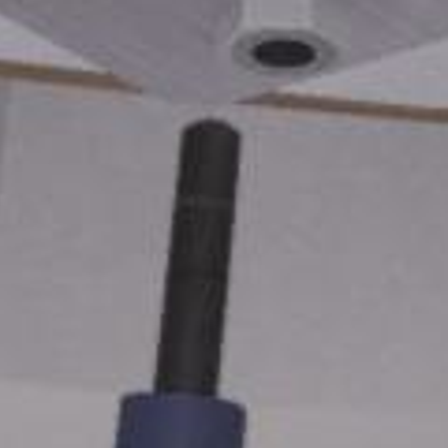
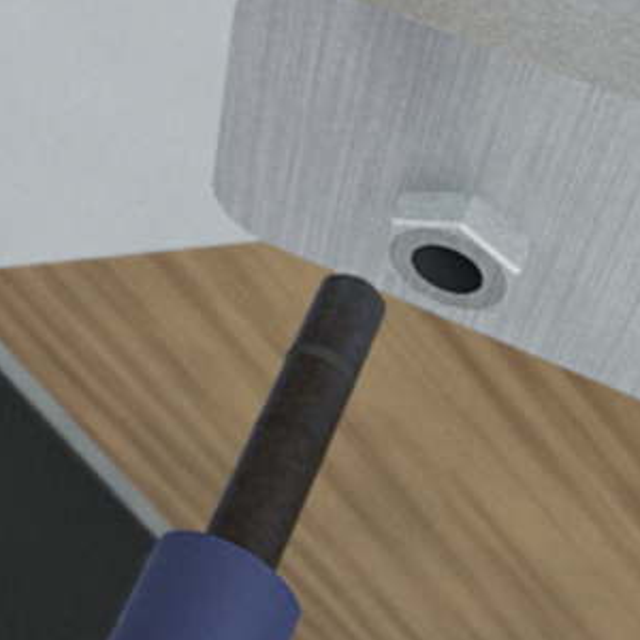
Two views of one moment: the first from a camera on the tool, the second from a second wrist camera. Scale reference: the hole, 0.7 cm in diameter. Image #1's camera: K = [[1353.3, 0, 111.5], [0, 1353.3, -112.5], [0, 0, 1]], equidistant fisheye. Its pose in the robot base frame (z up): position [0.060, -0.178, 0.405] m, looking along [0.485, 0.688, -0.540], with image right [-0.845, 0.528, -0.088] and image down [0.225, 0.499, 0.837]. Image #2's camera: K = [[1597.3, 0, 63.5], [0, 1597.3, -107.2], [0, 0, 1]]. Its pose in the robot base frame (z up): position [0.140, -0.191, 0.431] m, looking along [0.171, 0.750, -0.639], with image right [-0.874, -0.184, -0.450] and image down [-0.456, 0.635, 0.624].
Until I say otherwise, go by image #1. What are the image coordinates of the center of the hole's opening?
[283, 53]

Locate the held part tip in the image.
[212, 127]

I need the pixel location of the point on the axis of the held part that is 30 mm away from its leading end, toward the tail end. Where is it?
[183, 406]

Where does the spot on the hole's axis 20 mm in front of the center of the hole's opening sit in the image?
[277, 232]

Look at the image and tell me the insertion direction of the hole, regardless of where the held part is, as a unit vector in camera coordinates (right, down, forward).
[0.09, -0.84, 0.54]

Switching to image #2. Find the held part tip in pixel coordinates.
[356, 290]

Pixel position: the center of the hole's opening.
[447, 269]

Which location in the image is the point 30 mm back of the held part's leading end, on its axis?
[227, 580]

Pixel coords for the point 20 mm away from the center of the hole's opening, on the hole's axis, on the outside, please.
[378, 448]

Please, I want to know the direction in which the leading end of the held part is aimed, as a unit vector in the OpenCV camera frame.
[0.46, -0.59, 0.66]

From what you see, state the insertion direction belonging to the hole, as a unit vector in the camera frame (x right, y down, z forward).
[0.45, -0.62, 0.64]

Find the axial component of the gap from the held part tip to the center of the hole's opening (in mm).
8.1 mm

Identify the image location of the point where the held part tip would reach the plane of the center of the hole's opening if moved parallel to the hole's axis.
[385, 222]

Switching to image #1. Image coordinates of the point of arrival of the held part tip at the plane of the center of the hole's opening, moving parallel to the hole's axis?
[216, 57]

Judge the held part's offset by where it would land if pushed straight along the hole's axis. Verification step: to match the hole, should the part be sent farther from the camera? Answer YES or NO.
NO

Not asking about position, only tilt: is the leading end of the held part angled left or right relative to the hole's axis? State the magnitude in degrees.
Right, 2 degrees

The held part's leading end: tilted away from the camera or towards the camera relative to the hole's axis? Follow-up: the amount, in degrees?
Away, 1 degree

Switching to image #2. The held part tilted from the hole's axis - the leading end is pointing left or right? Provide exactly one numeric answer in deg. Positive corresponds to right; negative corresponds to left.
+1

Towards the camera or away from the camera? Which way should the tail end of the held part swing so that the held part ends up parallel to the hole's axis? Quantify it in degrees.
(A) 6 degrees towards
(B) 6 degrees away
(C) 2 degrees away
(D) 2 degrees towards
C

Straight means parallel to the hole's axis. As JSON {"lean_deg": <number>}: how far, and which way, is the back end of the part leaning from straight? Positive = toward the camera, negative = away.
{"lean_deg": 2}
